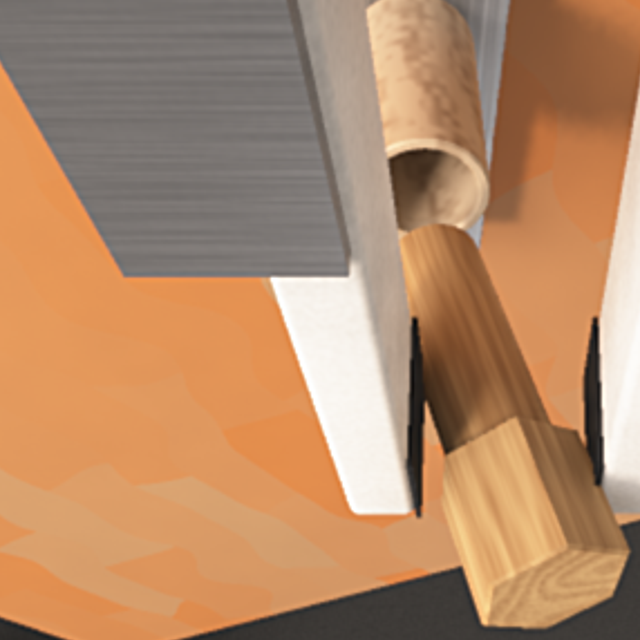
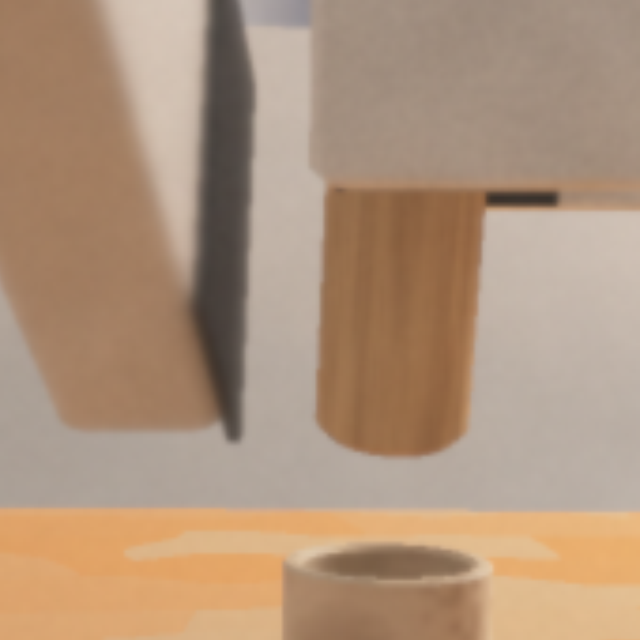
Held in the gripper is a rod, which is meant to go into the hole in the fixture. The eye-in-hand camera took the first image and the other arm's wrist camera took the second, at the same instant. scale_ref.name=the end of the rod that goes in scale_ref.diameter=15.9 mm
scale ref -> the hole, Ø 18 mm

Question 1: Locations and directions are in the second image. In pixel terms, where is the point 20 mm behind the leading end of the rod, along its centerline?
(402, 245)
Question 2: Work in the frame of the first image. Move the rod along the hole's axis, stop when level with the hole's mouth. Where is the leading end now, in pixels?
(424, 196)
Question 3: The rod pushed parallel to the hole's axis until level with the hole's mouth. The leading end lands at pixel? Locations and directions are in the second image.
(388, 561)
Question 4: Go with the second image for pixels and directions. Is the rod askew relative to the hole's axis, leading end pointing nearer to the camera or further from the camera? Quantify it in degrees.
Further, 13°
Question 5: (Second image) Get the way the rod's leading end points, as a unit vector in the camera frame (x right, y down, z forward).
[-0.08, 0.88, 0.46]
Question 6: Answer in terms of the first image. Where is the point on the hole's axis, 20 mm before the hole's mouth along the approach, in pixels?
(431, 294)
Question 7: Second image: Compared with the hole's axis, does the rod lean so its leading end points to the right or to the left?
Left
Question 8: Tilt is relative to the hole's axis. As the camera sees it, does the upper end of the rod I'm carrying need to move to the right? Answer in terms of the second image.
No
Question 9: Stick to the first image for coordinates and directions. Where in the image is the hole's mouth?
(424, 196)
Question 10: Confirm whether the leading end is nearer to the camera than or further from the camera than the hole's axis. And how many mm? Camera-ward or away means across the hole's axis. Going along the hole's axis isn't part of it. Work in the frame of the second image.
0 mm
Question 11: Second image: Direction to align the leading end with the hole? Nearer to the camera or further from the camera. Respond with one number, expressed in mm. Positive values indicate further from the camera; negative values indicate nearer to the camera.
0
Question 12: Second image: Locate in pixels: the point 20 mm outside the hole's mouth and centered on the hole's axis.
(392, 369)
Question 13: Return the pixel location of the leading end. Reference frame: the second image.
(391, 433)
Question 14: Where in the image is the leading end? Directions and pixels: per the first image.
(429, 260)
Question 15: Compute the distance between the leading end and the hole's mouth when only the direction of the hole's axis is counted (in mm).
13 mm
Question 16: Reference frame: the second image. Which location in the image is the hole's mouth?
(388, 561)
